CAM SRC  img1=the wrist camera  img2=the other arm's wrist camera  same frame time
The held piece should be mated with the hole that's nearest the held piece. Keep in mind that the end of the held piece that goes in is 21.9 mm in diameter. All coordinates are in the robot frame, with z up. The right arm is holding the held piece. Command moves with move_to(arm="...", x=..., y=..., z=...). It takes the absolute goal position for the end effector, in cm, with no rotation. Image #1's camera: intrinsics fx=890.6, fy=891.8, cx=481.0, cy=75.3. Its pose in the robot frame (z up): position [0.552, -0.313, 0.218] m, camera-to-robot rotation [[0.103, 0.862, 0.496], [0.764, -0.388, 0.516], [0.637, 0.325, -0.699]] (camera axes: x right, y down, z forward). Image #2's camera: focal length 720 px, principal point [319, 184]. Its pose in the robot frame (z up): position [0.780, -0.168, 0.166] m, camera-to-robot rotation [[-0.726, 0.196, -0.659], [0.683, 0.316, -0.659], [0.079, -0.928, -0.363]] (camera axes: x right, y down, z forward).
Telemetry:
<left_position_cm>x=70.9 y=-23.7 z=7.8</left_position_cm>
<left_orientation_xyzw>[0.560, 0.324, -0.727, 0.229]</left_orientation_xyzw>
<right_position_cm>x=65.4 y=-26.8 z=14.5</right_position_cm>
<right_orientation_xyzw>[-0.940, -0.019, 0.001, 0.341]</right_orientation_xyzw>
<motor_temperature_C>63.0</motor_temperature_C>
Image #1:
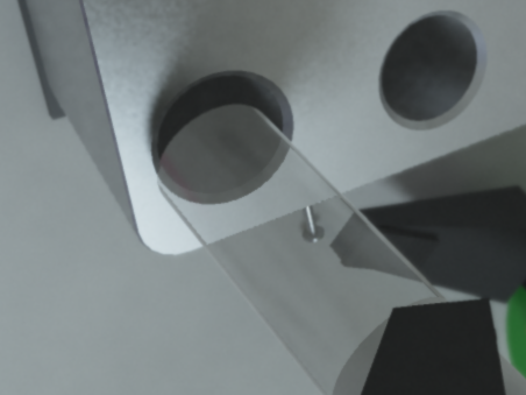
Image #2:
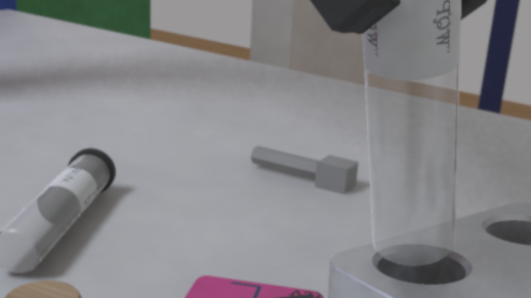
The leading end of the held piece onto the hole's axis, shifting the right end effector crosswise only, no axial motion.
move_to(arm="right", x=65.5, y=-26.4, z=14.5)
